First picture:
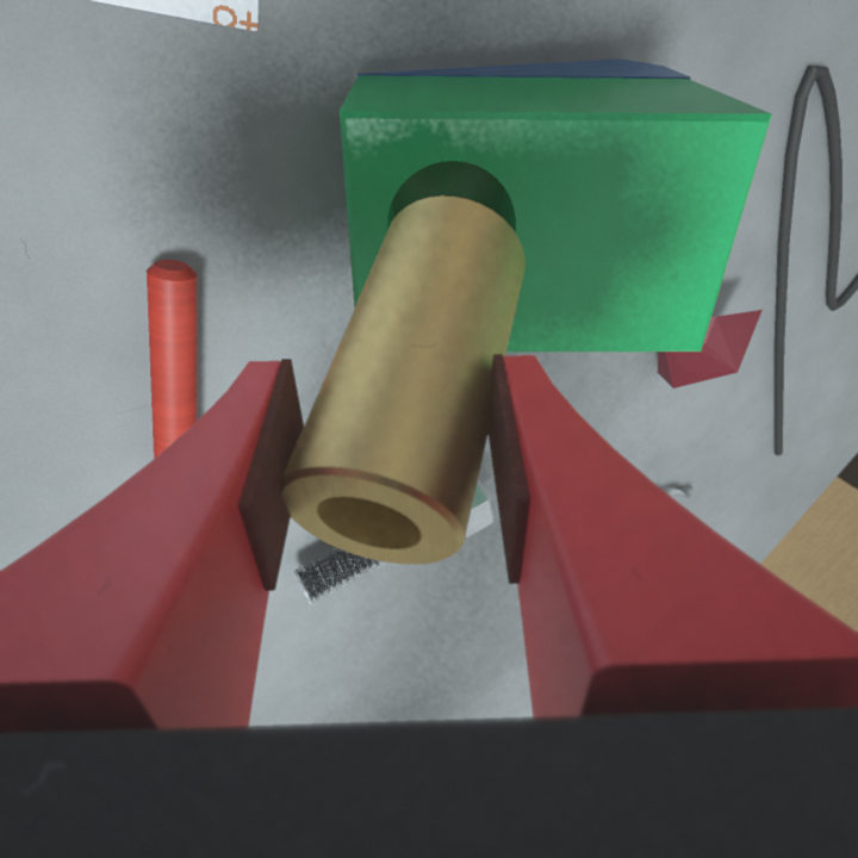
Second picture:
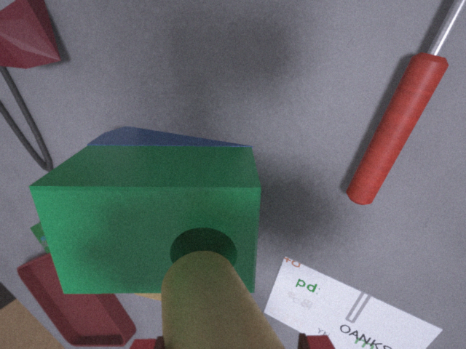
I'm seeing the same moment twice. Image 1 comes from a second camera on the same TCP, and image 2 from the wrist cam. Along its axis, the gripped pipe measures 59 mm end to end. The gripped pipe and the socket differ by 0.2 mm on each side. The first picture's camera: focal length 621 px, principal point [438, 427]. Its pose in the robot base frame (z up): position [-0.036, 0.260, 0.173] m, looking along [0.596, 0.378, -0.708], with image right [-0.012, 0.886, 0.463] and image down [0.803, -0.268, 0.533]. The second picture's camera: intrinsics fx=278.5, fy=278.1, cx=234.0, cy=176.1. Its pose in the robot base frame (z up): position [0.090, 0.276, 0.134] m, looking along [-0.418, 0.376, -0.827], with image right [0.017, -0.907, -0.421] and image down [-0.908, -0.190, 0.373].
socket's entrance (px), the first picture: [451, 229]
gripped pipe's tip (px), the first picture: [454, 258]
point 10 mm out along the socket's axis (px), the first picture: [453, 245]
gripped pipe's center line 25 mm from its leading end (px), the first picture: [424, 352]
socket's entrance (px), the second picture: [203, 255]
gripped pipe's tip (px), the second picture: [200, 287]
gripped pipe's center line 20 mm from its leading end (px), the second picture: [210, 320]
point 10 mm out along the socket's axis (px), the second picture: [201, 272]
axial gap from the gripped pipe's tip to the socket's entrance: 17.5 mm
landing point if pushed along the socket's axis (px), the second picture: [204, 255]
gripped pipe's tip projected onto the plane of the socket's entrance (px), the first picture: [450, 228]
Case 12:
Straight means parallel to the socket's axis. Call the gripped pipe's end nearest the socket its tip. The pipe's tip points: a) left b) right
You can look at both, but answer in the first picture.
b
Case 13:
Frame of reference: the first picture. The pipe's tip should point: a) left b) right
a
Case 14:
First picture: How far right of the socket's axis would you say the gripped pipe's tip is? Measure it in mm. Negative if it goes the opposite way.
-0.2
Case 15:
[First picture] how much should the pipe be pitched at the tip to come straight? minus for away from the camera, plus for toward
-17°
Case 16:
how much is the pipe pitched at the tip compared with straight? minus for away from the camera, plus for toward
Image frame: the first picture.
+17°
